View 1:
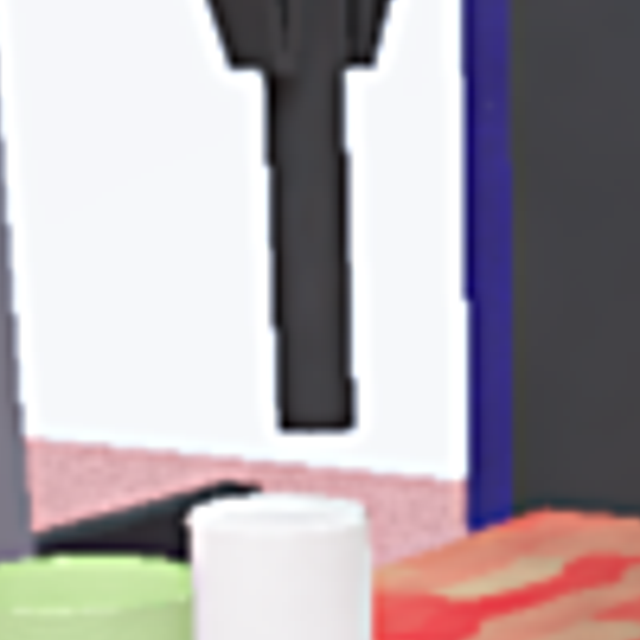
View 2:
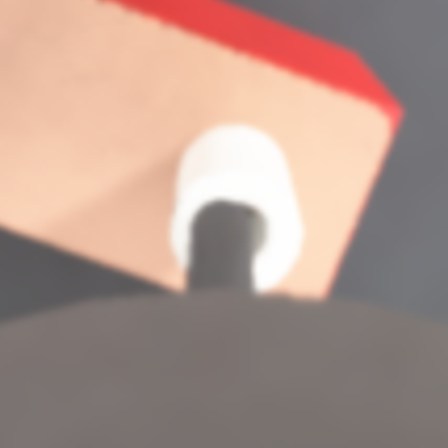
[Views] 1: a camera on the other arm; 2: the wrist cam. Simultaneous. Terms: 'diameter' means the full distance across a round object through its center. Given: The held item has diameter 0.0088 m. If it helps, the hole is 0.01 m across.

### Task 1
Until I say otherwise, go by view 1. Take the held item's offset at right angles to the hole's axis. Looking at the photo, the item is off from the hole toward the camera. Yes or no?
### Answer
Yes
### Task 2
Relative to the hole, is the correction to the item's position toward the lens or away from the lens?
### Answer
Away from the lens
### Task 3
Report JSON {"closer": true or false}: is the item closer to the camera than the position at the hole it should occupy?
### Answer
{"closer": true}
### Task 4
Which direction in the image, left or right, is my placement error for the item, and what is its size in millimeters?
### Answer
Right, 4 mm
